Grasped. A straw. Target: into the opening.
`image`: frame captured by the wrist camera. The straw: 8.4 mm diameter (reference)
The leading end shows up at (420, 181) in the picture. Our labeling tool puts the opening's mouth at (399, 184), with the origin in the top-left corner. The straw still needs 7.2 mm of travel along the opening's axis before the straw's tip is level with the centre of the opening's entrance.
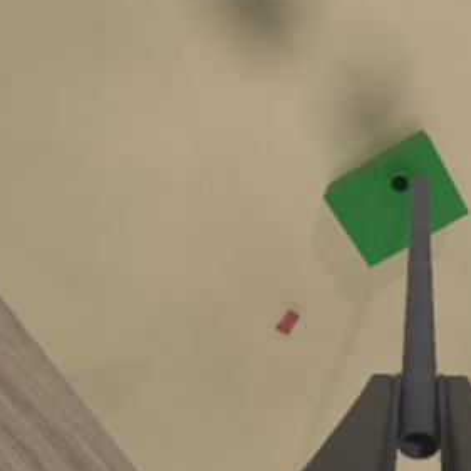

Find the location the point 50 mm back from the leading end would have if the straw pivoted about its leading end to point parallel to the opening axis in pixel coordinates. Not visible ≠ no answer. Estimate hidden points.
(432, 209)
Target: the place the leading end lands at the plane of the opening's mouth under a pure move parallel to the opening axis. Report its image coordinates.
(418, 178)
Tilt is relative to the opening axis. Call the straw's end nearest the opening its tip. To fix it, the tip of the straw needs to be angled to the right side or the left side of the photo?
It needs to be angled to the left side.
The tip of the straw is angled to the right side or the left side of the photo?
It is angled to the right side.
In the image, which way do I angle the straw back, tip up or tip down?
Tip down
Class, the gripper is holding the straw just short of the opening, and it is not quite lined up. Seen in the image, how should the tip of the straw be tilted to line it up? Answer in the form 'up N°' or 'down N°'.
down 5°
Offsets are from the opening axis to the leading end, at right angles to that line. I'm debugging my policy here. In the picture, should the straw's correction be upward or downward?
Downward
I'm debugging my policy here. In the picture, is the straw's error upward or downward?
Upward
